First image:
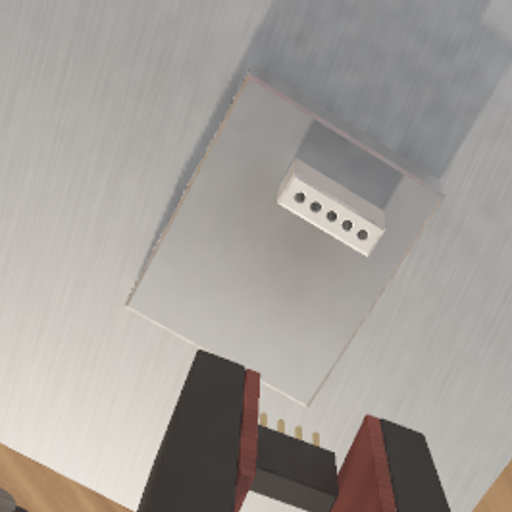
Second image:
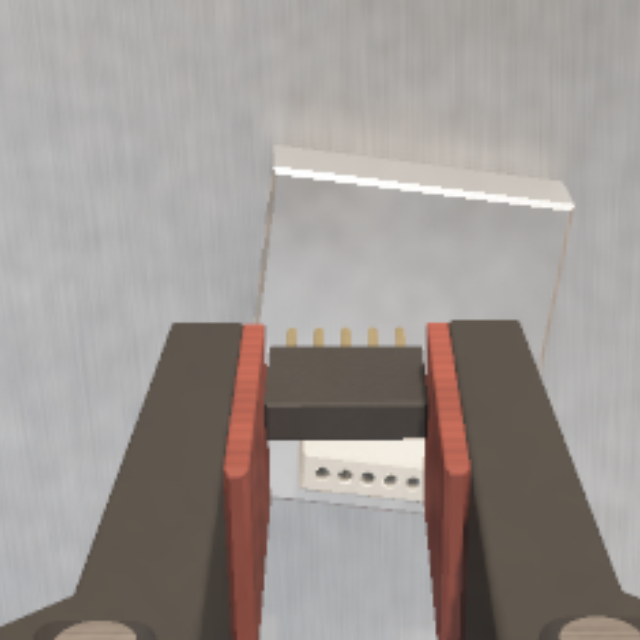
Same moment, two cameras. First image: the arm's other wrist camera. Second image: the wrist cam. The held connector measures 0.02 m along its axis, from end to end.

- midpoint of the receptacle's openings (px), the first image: (331, 216)
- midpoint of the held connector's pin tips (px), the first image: (281, 422)
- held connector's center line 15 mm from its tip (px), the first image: (280, 471)
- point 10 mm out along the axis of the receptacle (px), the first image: (331, 235)
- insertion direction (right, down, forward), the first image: [0.03, -0.48, 0.88]
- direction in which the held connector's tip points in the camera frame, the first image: [0.00, -0.47, 0.88]
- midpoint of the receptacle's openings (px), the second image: (367, 479)
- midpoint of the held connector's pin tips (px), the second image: (345, 332)
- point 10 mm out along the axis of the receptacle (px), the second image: (371, 520)
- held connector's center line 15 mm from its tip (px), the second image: (346, 398)
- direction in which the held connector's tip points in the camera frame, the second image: [0.00, -0.47, 0.88]
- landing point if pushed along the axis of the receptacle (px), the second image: (340, 271)
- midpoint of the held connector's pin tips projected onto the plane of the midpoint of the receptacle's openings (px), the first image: (285, 372)
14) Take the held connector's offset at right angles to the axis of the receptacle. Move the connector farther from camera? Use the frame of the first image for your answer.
No
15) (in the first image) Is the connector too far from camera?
Yes
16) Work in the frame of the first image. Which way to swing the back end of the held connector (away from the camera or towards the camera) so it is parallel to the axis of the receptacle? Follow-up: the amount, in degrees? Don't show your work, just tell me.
away, 1 degree
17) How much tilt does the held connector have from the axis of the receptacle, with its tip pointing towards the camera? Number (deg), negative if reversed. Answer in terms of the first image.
-1
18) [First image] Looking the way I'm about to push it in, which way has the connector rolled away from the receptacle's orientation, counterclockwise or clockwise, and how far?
Counterclockwise, 8°.
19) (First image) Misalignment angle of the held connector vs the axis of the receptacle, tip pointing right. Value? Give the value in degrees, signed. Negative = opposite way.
-2
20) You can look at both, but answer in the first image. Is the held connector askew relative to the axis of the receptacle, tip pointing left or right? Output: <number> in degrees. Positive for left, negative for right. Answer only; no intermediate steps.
2
